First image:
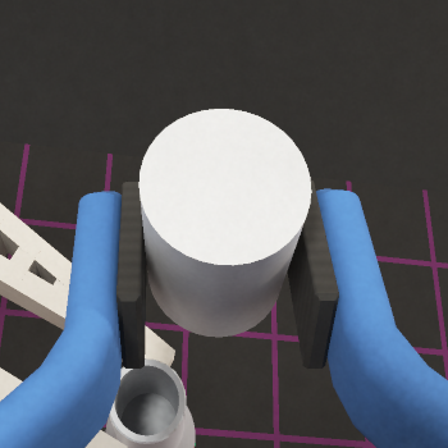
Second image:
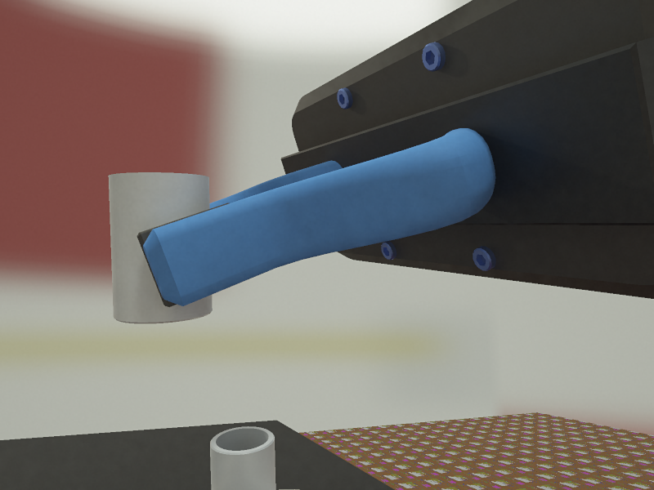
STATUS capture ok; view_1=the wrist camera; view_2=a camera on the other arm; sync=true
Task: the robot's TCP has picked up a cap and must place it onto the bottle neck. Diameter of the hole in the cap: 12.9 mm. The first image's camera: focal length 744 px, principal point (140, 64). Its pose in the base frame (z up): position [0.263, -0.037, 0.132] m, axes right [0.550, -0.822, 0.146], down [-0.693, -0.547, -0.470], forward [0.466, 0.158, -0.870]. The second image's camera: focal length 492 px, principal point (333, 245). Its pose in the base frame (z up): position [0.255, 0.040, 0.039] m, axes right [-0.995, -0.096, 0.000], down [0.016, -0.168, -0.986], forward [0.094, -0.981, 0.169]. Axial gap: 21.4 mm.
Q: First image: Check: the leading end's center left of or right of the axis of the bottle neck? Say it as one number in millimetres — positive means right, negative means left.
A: 8.8
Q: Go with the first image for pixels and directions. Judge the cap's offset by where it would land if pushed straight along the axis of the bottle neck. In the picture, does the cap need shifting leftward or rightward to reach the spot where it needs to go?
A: It needs shifting leftward.
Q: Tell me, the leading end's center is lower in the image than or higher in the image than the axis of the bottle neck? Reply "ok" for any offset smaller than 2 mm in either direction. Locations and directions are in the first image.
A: Higher
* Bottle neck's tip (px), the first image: (146, 399)
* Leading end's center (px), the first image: (214, 268)
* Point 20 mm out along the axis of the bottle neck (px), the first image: (143, 364)
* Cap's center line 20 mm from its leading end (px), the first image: (222, 200)
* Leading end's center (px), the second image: (164, 314)
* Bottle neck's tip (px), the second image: (242, 438)
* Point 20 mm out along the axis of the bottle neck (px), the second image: (239, 324)
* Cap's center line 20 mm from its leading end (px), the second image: (161, 200)
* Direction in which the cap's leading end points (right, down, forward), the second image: [0.01, 1.00, 0.05]
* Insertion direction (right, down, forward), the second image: [0.02, 1.00, 0.04]
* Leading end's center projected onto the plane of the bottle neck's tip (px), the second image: (168, 433)
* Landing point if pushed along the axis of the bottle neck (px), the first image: (206, 319)
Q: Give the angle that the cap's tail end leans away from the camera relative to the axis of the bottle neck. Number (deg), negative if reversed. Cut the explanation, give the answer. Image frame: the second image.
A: -1
